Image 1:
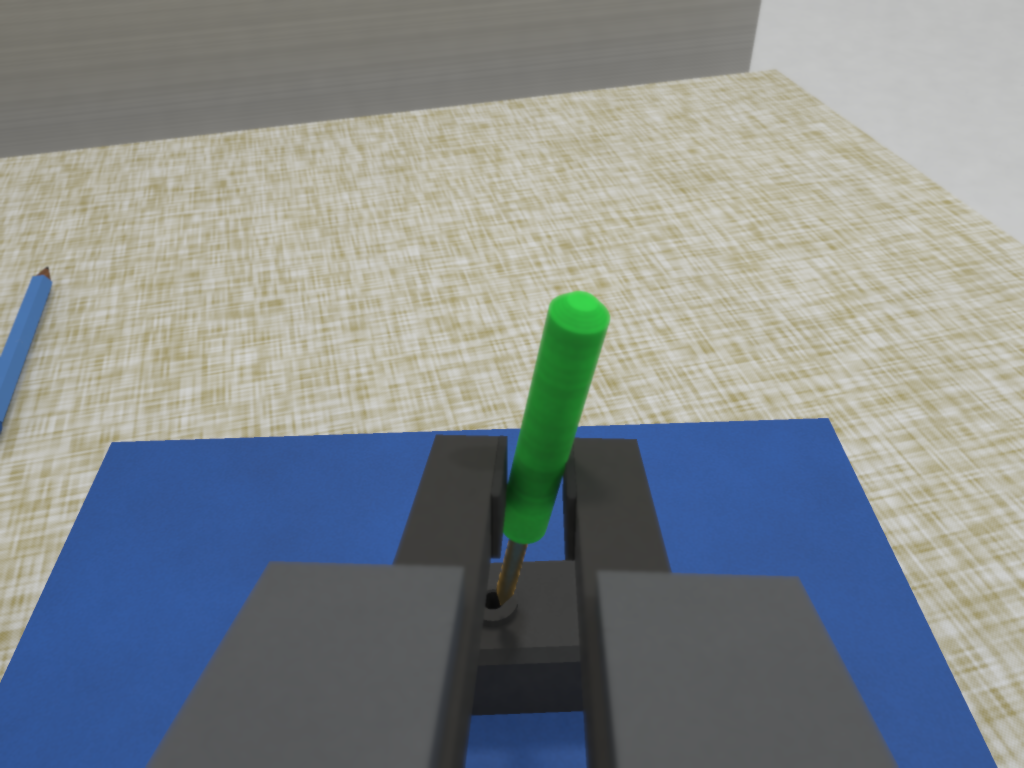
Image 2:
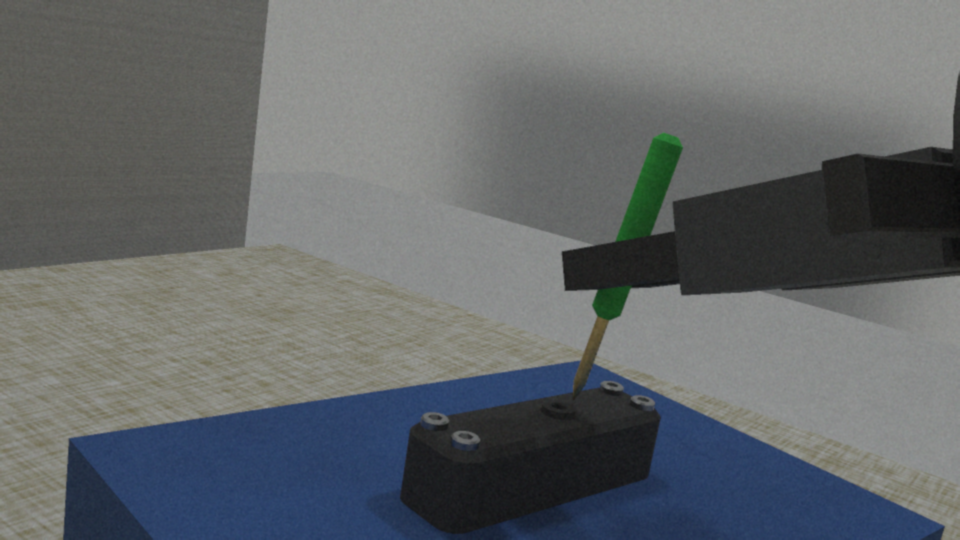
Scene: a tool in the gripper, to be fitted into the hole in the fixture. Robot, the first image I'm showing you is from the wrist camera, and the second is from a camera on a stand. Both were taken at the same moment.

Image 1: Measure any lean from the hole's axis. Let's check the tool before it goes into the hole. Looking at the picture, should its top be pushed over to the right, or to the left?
Left

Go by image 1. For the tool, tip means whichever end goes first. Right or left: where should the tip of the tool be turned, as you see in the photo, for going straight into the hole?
right

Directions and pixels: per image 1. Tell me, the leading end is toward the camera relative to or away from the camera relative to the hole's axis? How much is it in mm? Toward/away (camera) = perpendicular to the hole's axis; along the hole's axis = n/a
Toward, 2.9 mm

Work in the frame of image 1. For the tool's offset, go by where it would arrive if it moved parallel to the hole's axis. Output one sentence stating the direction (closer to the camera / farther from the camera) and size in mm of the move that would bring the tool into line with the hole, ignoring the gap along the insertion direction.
Move it 2.9 mm farther from the camera.

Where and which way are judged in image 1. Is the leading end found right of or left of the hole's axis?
Right

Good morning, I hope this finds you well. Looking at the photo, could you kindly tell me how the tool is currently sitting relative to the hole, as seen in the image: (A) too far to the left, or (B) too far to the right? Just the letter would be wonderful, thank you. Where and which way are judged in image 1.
B

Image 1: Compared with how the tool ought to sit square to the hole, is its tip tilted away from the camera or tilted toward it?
Away from the camera

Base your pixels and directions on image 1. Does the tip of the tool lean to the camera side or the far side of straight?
It leans to the far side, by 4.8°.
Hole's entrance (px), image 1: (493, 599)
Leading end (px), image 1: (501, 604)
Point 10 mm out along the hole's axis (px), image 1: (491, 565)
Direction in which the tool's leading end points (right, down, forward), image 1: [-0.14, 0.70, 0.70]
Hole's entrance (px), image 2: (559, 406)
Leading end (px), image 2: (573, 400)
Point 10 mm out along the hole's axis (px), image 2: (565, 369)
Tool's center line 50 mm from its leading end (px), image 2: (641, 215)
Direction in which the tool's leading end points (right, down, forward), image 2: [-0.32, 0.93, 0.18]
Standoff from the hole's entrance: 2.6 mm
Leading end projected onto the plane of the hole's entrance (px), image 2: (571, 409)
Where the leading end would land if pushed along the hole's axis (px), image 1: (501, 612)
